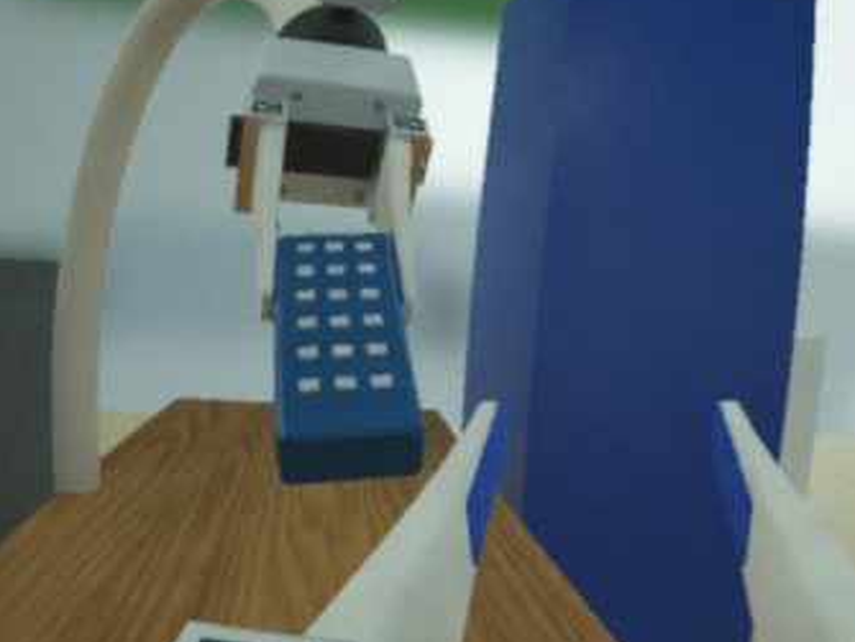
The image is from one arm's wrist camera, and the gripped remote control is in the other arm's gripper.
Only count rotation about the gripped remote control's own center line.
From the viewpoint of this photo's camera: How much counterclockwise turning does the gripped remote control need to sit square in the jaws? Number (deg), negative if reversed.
-7
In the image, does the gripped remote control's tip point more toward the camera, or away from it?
toward
